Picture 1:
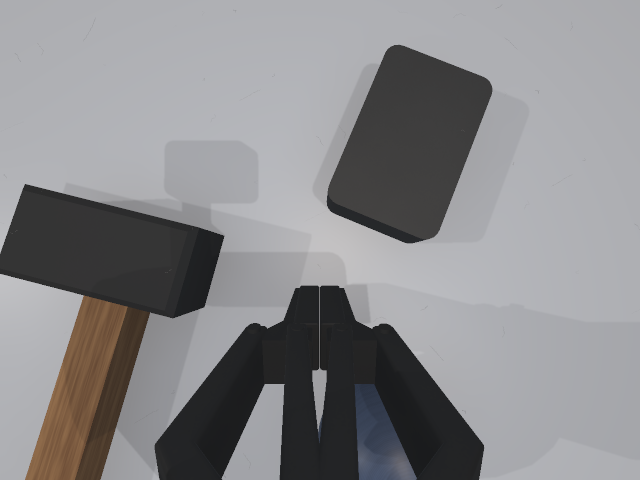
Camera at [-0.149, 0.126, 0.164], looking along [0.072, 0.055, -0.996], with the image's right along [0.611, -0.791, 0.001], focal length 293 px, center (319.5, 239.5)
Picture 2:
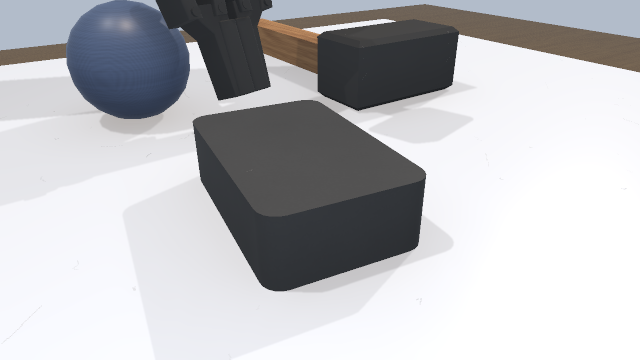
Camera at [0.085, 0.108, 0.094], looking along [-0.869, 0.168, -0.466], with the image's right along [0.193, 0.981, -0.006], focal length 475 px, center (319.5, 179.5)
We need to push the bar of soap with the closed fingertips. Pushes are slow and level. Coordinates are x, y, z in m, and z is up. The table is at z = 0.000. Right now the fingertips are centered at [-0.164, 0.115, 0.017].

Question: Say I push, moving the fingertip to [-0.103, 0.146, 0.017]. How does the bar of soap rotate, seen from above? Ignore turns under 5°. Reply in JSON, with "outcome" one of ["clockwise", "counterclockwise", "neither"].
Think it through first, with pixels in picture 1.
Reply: The push goes from [319, 303] to [344, 172].
In picture 1, it goes mostly up.
The center of mass is at [404, 149].
The push's line passes left of the center of mass.
Pushing up, left of the center of mass, turns it clockwise.
Answer: {"outcome": "clockwise"}
